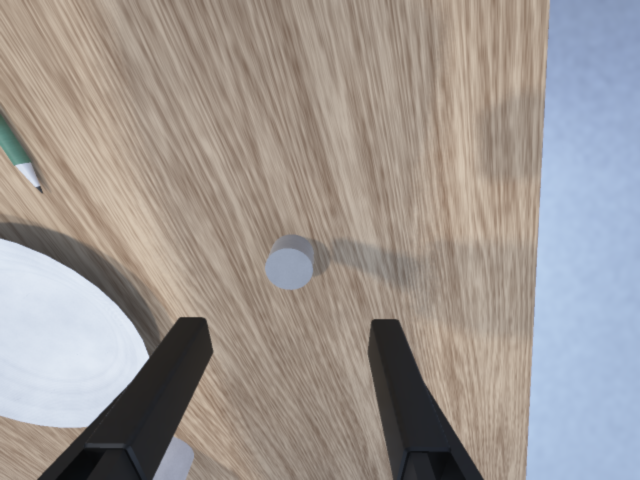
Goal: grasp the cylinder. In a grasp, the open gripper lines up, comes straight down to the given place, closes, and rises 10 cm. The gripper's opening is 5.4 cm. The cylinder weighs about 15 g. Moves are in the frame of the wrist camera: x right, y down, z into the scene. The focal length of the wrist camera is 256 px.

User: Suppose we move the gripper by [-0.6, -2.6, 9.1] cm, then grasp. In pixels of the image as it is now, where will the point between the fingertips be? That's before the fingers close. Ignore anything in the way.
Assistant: [297, 250]

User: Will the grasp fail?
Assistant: No.

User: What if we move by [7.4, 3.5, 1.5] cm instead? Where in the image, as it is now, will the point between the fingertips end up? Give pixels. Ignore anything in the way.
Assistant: [479, 411]

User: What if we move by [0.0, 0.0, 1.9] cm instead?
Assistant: [295, 319]

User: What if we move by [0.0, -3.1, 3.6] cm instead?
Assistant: [298, 243]

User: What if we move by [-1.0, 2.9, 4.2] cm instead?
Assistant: [279, 362]
